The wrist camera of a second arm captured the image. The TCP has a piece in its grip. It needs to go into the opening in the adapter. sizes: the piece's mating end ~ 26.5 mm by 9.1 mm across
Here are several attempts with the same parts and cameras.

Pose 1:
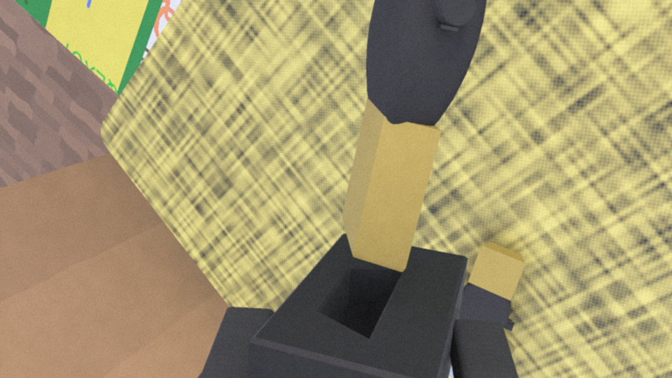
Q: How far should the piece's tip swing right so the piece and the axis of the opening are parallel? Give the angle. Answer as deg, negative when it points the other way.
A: 8

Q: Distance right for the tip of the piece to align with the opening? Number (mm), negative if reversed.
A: -0.3
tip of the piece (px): [368, 240]
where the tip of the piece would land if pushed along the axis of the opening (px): [363, 293]

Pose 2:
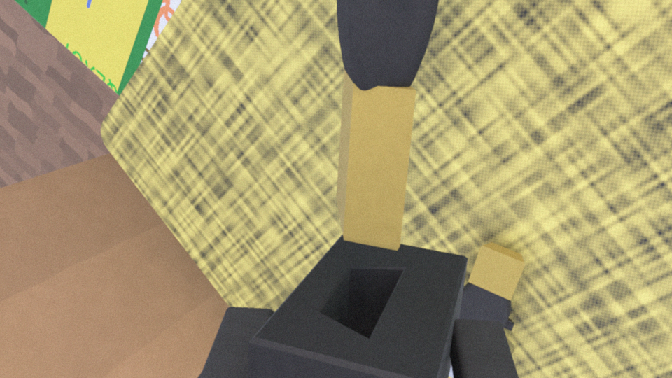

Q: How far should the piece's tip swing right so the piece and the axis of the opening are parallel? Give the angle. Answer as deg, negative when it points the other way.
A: 0

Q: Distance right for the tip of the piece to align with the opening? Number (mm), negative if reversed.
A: 0.9
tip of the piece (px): [363, 221]
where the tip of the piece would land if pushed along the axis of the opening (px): [356, 307]

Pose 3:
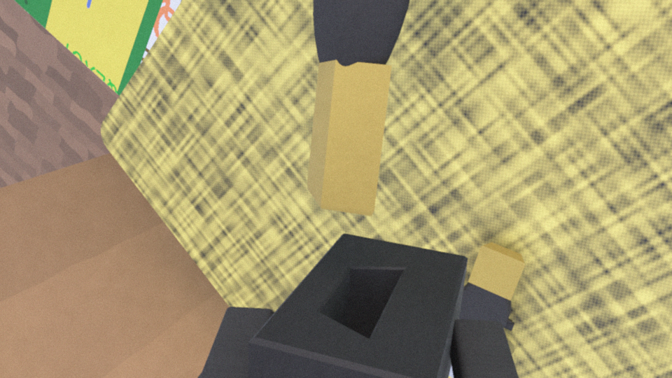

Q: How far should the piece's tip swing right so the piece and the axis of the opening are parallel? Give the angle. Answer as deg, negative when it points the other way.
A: 2

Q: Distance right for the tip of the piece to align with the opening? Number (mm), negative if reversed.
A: 6.8
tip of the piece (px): [335, 199]
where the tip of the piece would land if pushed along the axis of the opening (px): [329, 285]

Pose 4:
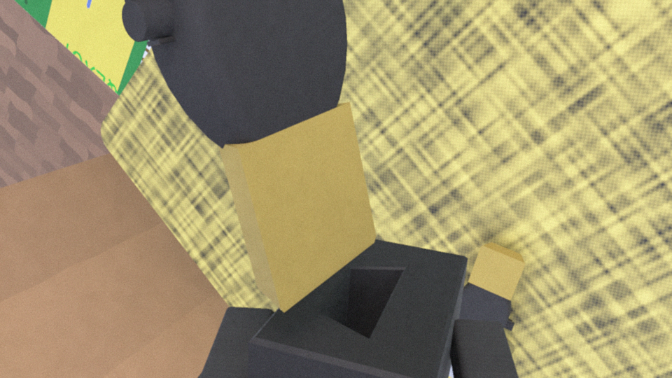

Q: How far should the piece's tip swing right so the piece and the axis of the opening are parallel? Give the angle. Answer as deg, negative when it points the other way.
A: -15

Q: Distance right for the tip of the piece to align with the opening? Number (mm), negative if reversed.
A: 9.3
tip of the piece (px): [314, 270]
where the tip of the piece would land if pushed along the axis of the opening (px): [311, 329]

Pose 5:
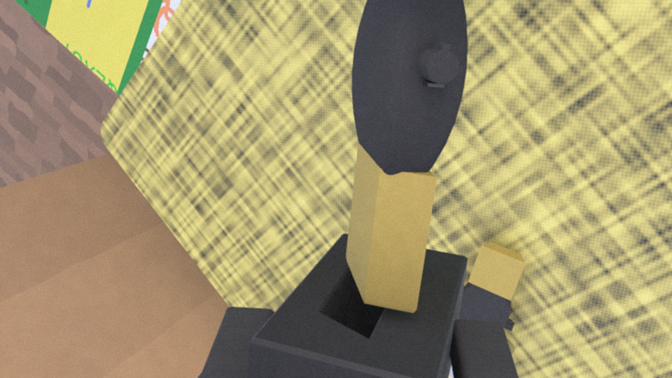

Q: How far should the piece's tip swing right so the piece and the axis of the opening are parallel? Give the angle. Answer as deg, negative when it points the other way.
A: 2

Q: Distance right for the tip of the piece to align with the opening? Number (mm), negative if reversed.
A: -2.5
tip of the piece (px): [375, 280]
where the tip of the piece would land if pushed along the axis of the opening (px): [374, 294]

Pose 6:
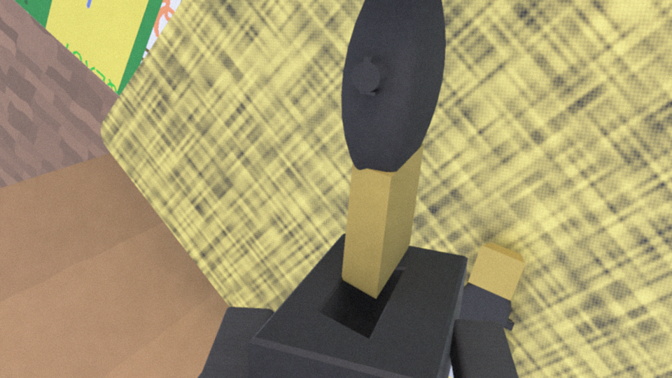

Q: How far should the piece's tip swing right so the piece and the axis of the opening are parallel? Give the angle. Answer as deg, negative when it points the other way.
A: 1

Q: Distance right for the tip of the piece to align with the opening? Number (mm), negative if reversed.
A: -2.3
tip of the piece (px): [375, 266]
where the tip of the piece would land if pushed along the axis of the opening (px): [374, 269]

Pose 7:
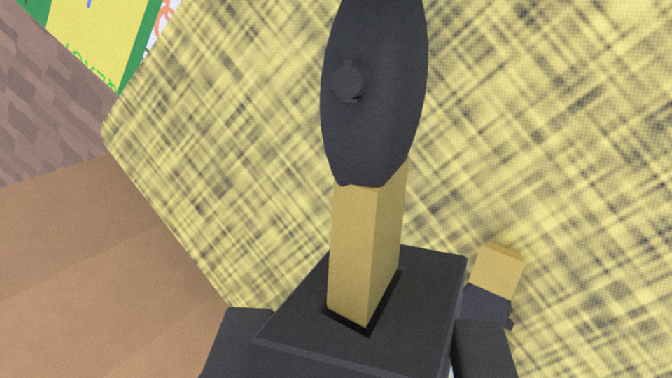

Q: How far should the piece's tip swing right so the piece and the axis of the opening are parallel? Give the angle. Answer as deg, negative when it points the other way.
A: 0

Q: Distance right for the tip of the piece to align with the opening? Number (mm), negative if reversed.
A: 0.0
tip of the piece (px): [362, 291]
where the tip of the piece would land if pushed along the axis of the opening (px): [362, 292]

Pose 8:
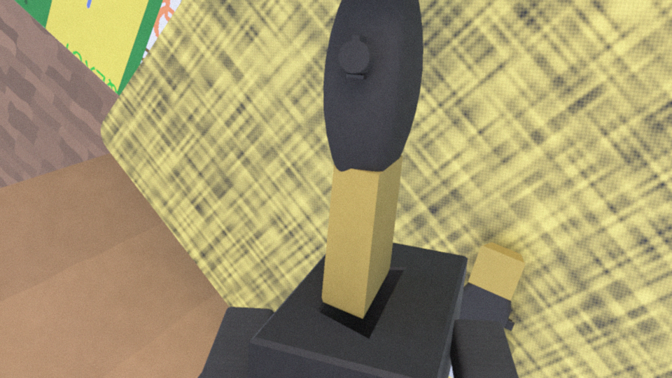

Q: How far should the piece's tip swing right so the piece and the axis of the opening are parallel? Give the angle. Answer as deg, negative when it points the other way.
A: 1

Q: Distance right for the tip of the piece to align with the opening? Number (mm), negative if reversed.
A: 1.3
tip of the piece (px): [356, 289]
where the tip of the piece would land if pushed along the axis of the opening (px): [355, 296]
